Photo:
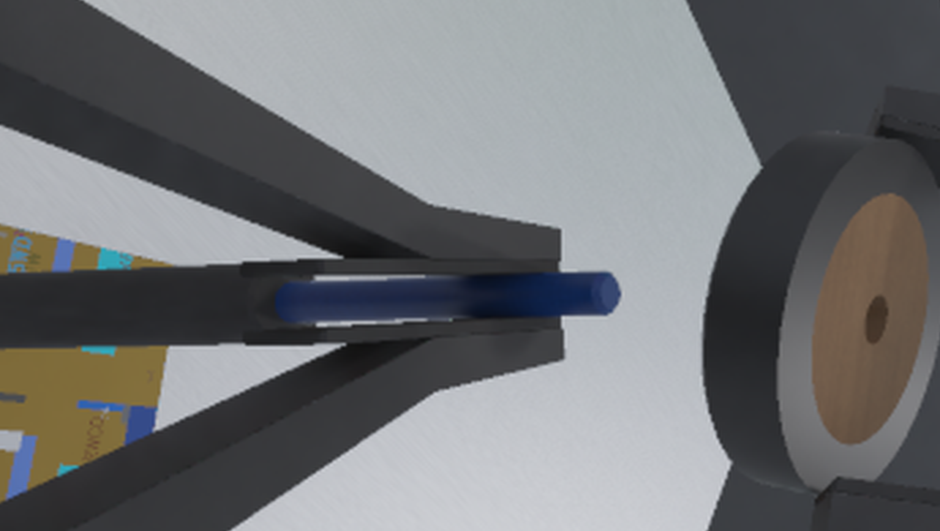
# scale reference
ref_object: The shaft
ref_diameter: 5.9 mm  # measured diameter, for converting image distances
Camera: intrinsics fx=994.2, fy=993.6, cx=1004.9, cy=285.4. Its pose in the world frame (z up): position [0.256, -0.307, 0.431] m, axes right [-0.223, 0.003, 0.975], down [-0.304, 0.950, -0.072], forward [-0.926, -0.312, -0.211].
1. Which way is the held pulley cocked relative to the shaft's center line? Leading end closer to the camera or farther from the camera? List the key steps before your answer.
If it were straight, the held pulley would be seen about 66° from end-on
It's seen about 61° from end-on
Its back end leans 66 - 61 = 5° closer to the camera, so its leading end points farther from the camera
=> farther
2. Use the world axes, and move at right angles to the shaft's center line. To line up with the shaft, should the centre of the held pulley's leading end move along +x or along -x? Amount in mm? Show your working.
Move down in the image ≈ -2.5 mm, along [-0.30, 0.95, -0.04]
Move farther from the camera ≈ 0.9 mm, along [-0.95, -0.30, 0.01]
x: -2.5 × -0.3 + 0.9 × -0.95 = -0.1 mm
=> -x, 0.1 mm
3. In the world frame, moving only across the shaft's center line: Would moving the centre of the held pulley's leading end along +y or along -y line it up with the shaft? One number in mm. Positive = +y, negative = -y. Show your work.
Move down in the image ≈ -2.5 mm, along [-0.30, 0.95, -0.04]
Move farther from the camera ≈ 0.9 mm, along [-0.95, -0.30, 0.01]
y: -2.5 × 0.95 + 0.9 × -0.3 = -2.6 mm
=> -2.6
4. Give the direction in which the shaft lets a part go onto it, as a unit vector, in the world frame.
[0.01, -0.04, -1.00]
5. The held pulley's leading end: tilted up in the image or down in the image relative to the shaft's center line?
up
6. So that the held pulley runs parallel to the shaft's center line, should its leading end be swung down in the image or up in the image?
down
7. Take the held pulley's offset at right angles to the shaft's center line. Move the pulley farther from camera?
Yes
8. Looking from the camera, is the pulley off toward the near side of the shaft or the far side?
Near side
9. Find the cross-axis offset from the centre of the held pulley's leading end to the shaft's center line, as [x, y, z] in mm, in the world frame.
[-0.1, -2.6, 0.1]
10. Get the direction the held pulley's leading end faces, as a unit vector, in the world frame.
[-0.03, -0.24, -0.97]
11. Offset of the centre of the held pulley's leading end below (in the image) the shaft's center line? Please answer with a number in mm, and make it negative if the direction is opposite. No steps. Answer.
2.5
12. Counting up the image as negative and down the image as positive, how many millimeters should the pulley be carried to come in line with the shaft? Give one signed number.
-2.5 mm
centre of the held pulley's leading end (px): (805, 307)
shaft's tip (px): (611, 292)
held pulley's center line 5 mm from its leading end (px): (841, 313)
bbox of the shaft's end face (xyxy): [601, 276, 620, 309]
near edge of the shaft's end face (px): (601, 293)
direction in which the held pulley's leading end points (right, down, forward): [-0.94, -0.15, 0.31]
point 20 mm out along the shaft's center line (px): (751, 288)
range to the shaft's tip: 14.0 cm
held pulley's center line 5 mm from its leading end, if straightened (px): (843, 306)
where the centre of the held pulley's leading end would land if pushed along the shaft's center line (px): (607, 312)
